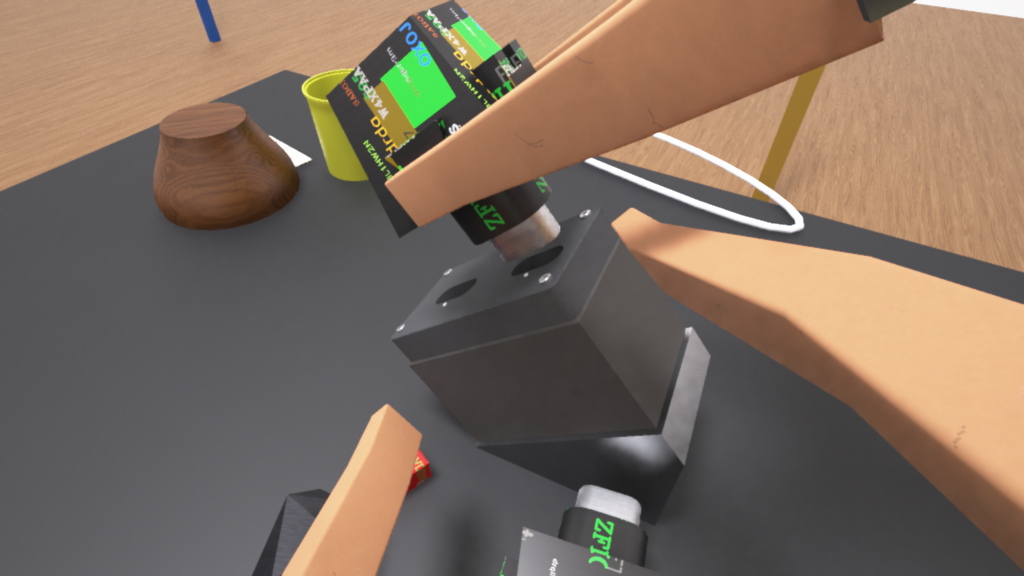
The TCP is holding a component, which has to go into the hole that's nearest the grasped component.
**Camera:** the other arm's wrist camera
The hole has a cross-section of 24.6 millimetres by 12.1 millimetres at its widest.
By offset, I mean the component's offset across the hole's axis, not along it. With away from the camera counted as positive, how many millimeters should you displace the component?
10.1 mm
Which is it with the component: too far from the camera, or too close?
Too close to the camera, 10.1 mm.
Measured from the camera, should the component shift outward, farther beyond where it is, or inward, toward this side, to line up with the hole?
Outward
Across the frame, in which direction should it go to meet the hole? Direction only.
left
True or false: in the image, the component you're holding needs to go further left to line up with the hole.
True
